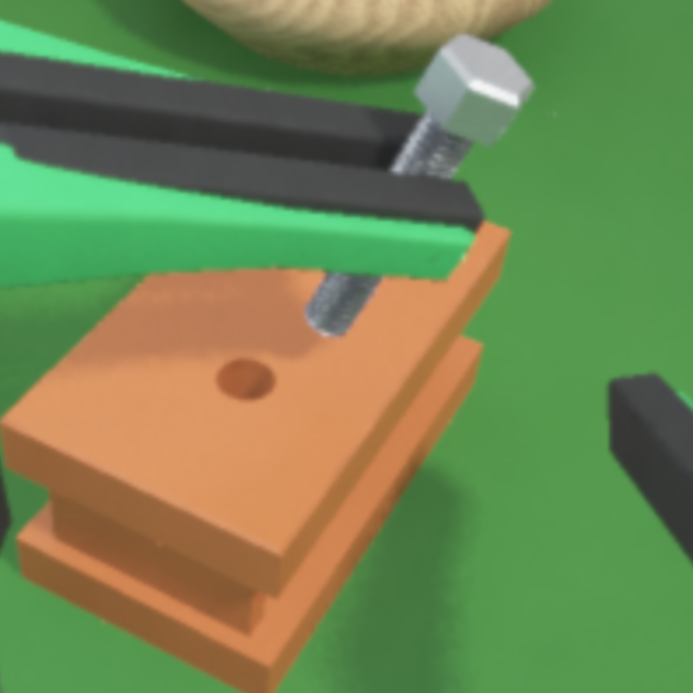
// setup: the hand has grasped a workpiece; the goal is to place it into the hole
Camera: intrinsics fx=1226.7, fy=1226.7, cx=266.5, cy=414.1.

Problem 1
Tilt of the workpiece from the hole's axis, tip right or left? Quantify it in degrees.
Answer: left, 21°
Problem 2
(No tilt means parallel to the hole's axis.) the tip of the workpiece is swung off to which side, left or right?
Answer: left
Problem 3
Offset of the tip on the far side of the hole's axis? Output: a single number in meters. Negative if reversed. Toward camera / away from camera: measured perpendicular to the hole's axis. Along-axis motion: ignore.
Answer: 0.002
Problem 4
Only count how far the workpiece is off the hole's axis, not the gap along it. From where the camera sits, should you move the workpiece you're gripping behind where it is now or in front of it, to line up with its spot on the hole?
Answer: In front
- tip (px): (325, 320)
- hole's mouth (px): (245, 379)
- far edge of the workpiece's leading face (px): (326, 304)
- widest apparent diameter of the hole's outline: 60 px
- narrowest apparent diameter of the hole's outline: 42 px
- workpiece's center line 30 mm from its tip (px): (484, 73)
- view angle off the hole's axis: 46°
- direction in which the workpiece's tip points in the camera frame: [-0.40, 0.62, 0.67]
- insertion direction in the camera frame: [-0.05, 0.70, 0.71]
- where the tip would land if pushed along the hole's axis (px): (320, 370)
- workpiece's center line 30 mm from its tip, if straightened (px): (358, 40)
